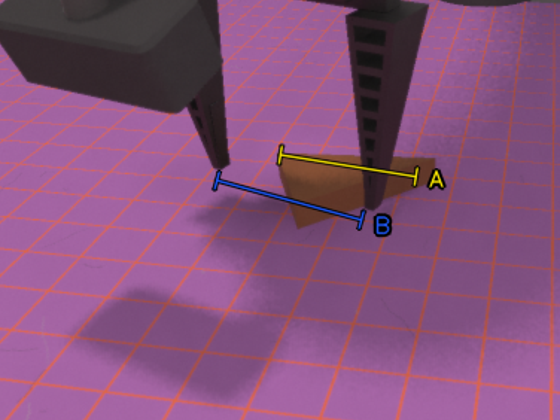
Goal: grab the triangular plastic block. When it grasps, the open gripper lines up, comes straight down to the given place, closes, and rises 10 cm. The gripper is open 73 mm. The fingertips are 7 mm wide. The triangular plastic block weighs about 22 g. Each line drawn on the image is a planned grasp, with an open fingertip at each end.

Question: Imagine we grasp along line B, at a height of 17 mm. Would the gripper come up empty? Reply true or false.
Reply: true
